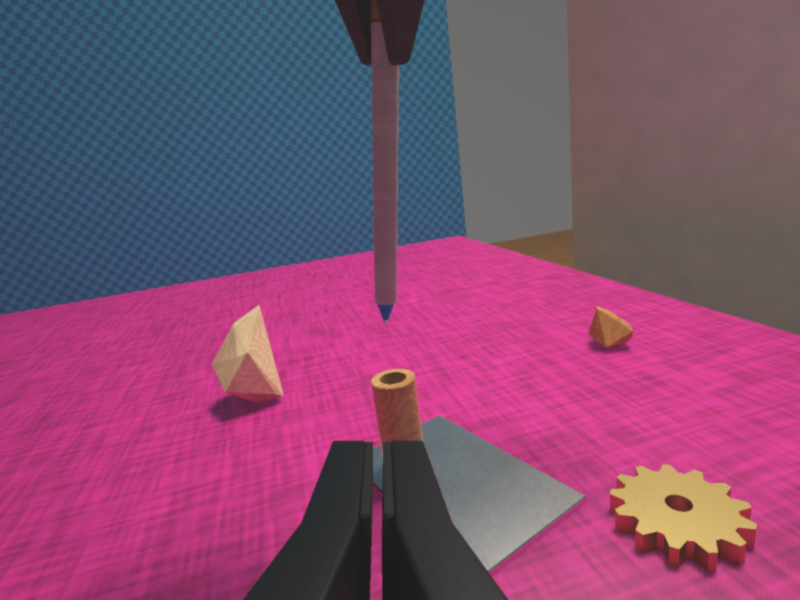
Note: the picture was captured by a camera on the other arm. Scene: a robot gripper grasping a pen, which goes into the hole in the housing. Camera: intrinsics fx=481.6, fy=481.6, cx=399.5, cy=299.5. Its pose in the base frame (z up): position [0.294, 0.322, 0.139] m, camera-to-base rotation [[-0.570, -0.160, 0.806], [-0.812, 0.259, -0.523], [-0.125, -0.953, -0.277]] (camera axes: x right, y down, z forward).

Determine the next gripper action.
Tilt the pen's top 7 deg left and 9 deg away from the camera, pivoting on its bottom. Shift the pen 4.2 mm away from the camera. Then slide it straight in.
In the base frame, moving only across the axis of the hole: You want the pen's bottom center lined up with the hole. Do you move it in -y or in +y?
-y
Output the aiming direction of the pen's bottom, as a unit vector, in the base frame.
[0.20, 0.03, -0.98]
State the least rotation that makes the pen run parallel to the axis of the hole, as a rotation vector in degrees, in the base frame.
[-2, 11, 0]
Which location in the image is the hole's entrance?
(392, 378)
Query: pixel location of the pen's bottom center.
(385, 324)
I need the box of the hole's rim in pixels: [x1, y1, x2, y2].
[379, 372, 406, 384]
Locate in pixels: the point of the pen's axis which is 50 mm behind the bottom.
(385, 204)
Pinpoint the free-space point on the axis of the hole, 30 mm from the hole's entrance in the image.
(383, 312)
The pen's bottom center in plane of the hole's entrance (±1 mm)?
no
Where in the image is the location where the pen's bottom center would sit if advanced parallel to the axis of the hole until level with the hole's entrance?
(393, 382)
